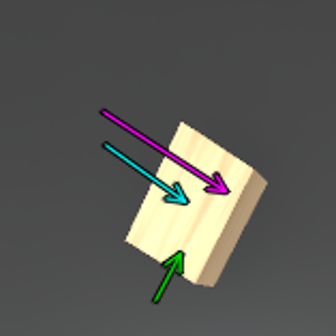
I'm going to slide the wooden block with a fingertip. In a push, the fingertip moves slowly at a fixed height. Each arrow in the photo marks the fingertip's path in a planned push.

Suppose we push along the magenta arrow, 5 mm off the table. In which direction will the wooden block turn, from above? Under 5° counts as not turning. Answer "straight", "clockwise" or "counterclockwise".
clockwise
